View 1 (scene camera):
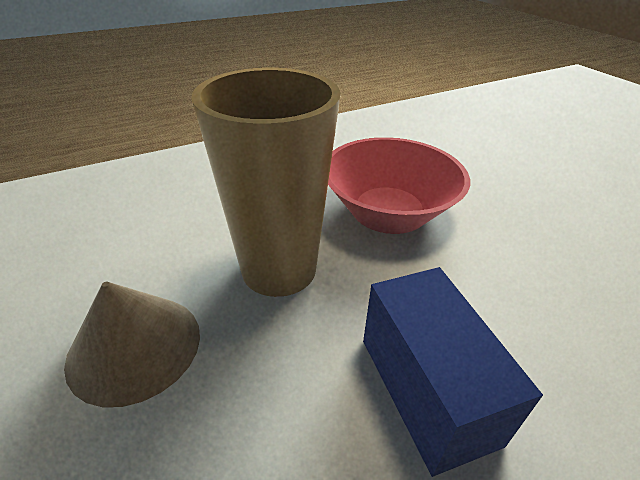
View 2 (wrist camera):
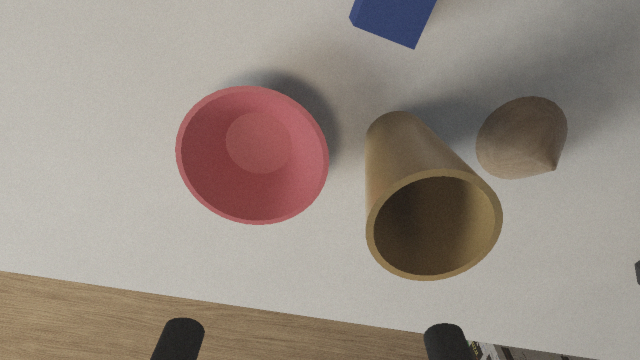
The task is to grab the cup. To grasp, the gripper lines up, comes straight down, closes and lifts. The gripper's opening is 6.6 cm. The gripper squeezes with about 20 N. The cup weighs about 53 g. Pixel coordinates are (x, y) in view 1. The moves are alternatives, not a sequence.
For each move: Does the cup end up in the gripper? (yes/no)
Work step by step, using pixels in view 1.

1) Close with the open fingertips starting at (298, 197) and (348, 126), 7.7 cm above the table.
Way in: clear.
The fingers overlap it by 2.5 cm from their tips.
They meet a corner or a slope.
That's too steep for friction to hold.
Answer: no

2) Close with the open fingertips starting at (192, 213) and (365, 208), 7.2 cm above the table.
Way in: clear.
Between the pads: nothing. They close 0.6 cm to the side of it.
Answer: no

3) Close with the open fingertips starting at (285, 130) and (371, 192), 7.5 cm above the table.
Way in: a finger hits the cup at (266, 69).
Answer: no
